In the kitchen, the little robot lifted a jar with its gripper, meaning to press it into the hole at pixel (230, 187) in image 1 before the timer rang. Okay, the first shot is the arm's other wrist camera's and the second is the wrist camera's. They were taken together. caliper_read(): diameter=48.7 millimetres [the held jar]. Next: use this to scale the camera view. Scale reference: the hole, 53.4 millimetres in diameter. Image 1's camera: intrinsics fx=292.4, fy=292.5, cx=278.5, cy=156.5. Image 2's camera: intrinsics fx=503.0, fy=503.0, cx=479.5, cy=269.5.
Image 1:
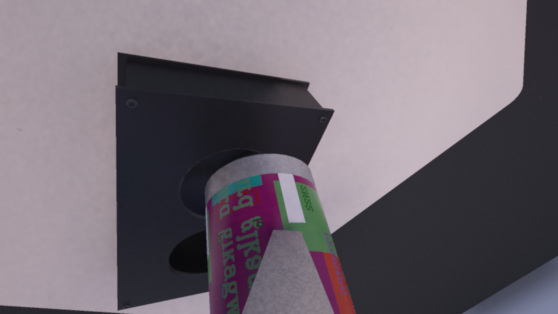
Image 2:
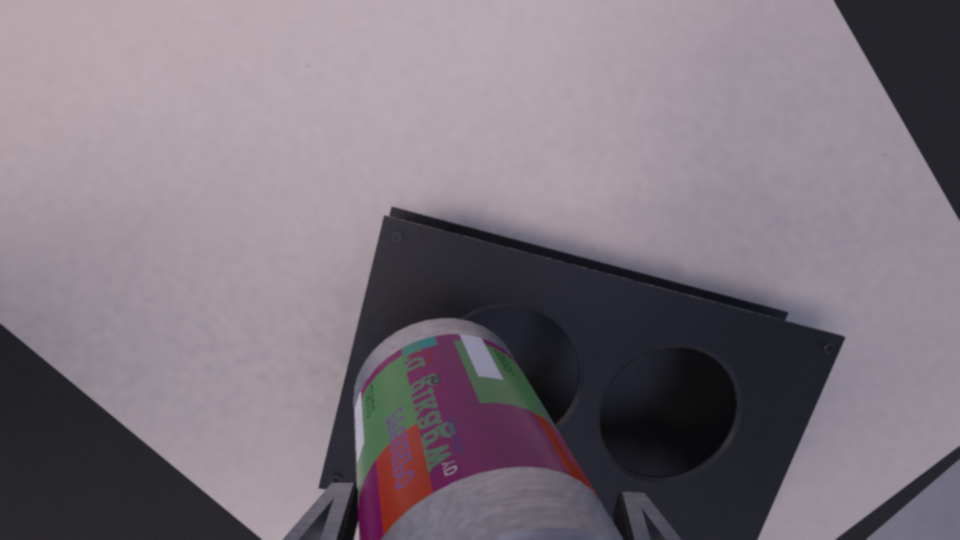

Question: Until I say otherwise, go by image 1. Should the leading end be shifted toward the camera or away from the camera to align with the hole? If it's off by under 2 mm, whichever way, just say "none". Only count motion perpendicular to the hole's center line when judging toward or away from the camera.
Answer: away

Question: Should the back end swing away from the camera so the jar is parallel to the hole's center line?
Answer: no

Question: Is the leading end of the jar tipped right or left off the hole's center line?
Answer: right

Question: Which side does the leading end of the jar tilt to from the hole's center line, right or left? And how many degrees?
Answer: right, 11°

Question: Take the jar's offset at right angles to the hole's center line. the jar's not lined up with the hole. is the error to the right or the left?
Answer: to the right

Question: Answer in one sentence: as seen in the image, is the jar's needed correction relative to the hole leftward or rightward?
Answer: Its needed correction is leftward.
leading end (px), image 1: [259, 184]
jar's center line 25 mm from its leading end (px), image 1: [268, 235]
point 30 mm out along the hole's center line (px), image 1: [244, 231]
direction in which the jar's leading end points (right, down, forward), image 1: [-0.19, -0.78, 0.60]
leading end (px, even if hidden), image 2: [437, 388]
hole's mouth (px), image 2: [506, 379]
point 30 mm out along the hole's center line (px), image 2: [521, 422]
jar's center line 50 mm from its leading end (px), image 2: [478, 524]
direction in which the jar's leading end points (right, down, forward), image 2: [-0.25, -0.36, 0.90]
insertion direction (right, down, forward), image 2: [-0.09, -0.21, 0.97]
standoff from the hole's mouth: 23.9 mm
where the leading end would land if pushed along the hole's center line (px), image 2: [436, 357]
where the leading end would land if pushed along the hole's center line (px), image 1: [245, 151]

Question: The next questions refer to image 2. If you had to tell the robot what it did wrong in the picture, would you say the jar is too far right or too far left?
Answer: I'd say it's too far left.
